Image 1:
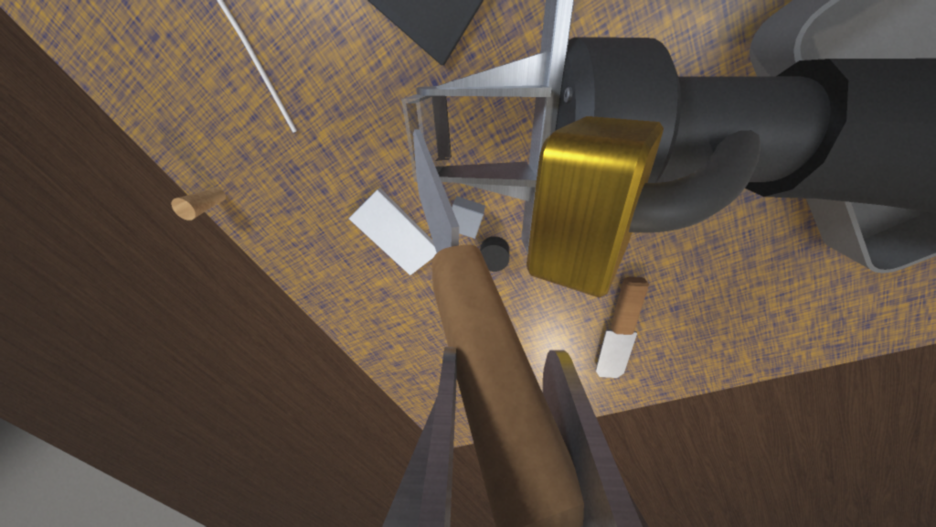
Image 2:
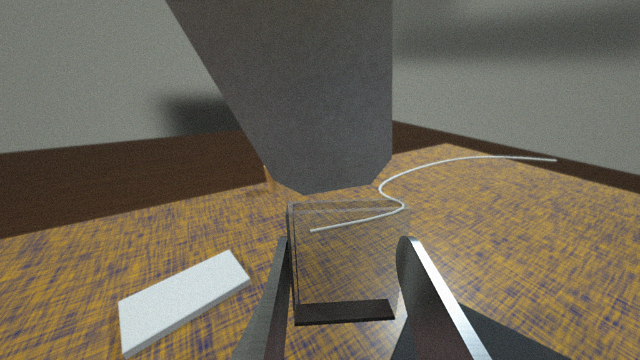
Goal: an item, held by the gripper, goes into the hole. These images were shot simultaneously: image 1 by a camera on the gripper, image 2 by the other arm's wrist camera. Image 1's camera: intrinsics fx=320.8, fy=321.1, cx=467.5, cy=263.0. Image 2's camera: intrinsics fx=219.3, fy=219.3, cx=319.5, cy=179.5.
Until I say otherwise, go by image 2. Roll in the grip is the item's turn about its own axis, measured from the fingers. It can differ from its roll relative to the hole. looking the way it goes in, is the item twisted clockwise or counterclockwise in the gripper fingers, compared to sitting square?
clockwise
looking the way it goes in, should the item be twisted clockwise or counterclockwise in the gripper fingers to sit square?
counterclockwise
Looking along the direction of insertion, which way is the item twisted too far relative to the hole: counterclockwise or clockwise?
clockwise
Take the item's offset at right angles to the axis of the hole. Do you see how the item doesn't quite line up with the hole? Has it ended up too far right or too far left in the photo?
It's ended up too far left.
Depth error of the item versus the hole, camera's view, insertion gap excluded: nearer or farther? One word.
nearer
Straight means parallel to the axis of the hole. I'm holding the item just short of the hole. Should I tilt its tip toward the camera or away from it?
Toward the camera.
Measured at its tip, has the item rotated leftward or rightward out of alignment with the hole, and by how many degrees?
Rightward, 10°
